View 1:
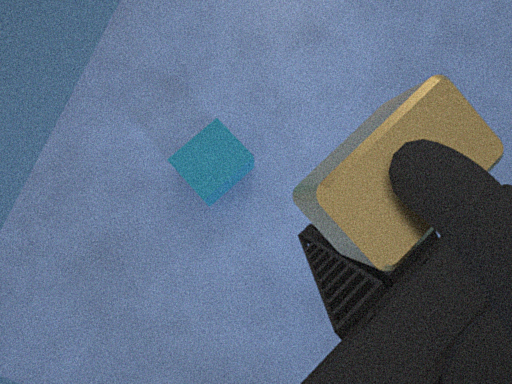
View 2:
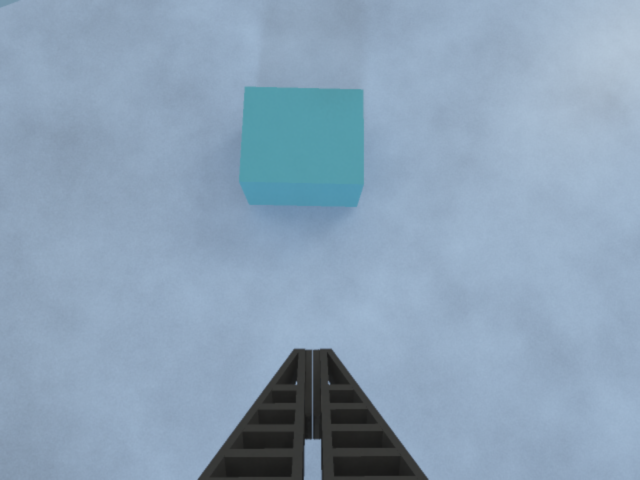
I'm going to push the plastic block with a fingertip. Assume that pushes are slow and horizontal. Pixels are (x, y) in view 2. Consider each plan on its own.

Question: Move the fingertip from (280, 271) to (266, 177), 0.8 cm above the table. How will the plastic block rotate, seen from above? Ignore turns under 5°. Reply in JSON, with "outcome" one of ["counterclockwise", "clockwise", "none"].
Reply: {"outcome": "clockwise"}

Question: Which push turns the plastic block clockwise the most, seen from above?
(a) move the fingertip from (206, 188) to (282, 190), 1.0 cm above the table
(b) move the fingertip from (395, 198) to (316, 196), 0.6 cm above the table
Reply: (b)

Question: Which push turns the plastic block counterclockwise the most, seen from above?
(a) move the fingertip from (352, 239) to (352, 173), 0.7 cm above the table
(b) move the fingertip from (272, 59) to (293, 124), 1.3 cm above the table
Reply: (a)
